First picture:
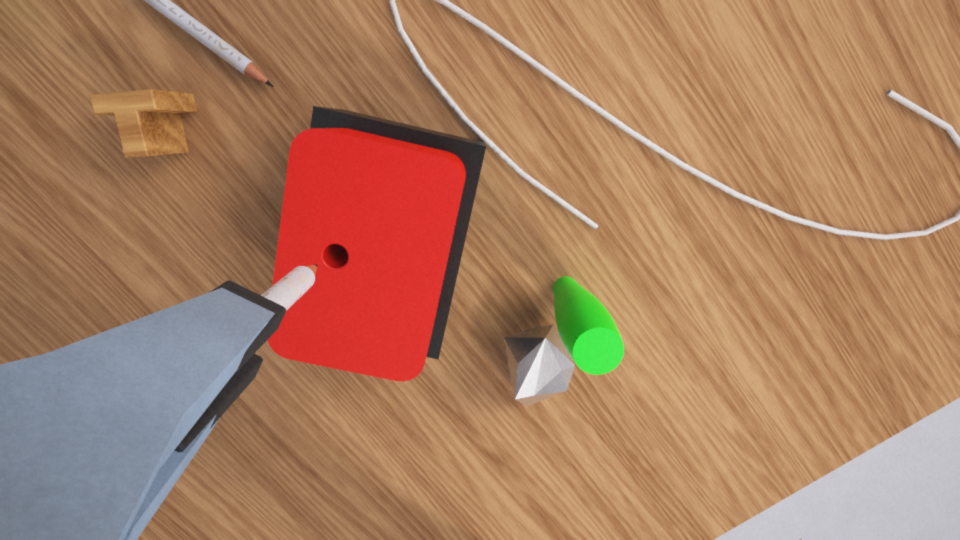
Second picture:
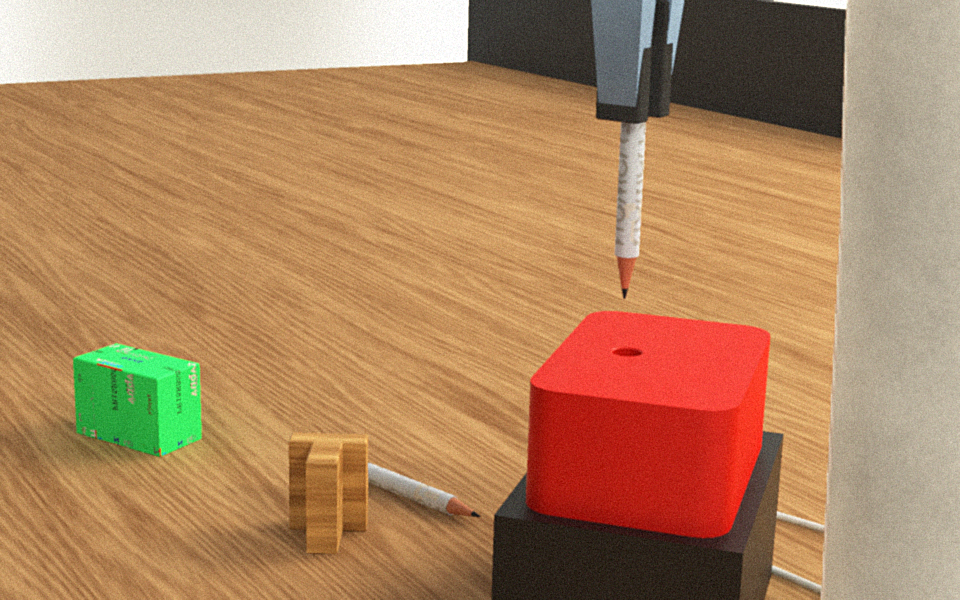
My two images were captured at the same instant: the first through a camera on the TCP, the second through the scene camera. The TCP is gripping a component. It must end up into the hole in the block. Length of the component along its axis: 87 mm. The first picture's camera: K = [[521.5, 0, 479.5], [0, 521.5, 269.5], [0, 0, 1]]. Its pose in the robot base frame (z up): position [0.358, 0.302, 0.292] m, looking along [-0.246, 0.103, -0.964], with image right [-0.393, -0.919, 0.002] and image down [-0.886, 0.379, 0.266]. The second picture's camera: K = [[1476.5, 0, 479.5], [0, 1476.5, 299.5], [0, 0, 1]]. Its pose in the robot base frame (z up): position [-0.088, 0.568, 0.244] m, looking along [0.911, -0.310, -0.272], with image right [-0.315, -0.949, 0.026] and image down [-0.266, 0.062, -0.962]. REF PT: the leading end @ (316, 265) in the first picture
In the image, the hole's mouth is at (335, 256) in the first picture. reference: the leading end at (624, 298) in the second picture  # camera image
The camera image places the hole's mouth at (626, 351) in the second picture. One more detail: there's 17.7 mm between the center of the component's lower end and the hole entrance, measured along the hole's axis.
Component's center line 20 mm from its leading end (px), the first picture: (297, 282)
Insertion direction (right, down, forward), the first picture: [0.00, -0.27, 0.96]
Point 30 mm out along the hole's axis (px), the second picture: (631, 263)
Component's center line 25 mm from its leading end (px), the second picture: (628, 224)
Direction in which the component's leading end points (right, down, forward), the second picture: [-0.02, 0.96, 0.28]
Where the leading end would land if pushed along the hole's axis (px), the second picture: (621, 350)
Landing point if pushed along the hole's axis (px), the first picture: (330, 253)
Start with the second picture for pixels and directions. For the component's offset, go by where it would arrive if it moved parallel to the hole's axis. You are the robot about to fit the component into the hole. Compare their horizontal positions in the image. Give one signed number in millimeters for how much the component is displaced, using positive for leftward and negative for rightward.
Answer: +1.8 mm
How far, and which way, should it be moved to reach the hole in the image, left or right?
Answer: 1.8 mm right
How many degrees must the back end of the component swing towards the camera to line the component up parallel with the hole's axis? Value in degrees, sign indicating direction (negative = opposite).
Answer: -1
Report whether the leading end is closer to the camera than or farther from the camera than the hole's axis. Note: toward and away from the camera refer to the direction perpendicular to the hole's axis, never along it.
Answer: Farther
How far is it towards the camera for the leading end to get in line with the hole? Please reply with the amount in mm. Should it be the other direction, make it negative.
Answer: 1.2
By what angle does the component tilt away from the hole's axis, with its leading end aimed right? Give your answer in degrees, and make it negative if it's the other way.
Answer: 0
